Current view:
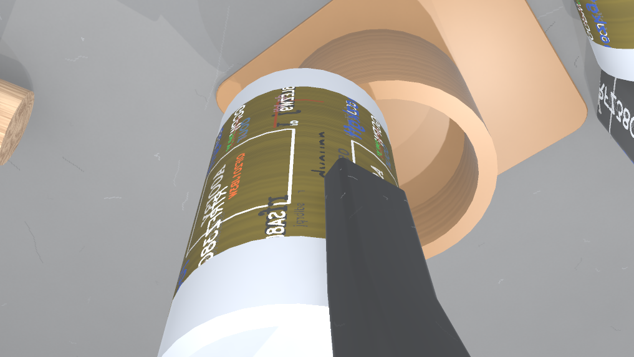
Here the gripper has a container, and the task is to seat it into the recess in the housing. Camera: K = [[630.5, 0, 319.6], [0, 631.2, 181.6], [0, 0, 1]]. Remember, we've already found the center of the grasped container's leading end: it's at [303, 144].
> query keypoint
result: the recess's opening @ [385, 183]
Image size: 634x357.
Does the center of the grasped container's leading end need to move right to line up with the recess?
Yes

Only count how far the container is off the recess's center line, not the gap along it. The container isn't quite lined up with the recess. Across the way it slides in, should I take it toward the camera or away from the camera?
away

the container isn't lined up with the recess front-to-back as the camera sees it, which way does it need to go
back, away from the camera
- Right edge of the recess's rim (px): [478, 176]
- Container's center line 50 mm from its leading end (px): [299, 276]
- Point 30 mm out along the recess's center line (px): [396, 253]
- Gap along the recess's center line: 5.0 mm
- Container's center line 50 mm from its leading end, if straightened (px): [299, 276]
